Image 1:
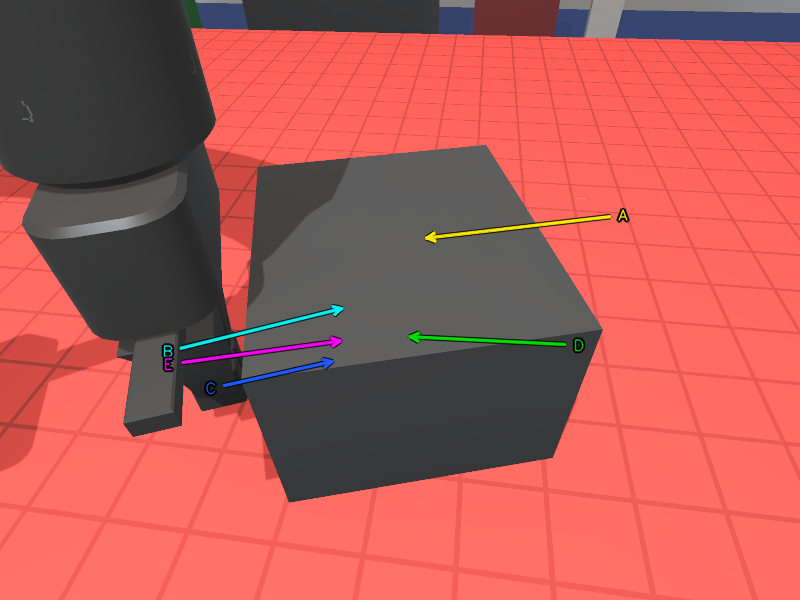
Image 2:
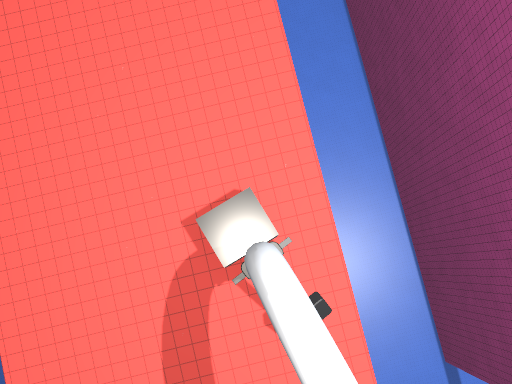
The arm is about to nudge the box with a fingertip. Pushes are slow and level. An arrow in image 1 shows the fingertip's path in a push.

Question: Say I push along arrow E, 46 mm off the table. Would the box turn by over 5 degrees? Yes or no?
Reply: Yes
